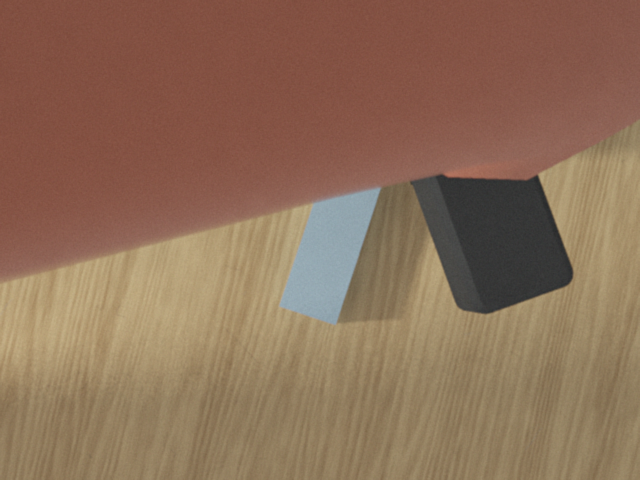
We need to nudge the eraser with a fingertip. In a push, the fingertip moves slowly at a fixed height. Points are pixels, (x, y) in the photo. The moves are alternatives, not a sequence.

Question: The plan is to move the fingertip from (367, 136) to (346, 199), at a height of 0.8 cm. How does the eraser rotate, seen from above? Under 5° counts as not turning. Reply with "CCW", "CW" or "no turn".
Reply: no turn

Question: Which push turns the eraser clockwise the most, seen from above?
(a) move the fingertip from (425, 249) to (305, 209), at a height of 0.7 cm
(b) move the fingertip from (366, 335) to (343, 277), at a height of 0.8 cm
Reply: (b)

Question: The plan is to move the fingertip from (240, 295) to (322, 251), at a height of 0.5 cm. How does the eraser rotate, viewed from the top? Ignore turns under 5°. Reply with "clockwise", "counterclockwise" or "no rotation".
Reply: counterclockwise

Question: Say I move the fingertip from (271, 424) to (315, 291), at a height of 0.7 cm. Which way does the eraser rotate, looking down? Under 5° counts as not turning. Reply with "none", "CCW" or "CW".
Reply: none

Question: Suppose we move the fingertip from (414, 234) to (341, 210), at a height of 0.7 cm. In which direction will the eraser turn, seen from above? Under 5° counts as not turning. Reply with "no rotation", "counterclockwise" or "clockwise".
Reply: counterclockwise

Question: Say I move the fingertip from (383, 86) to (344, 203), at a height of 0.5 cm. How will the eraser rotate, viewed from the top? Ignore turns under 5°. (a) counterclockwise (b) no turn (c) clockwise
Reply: b
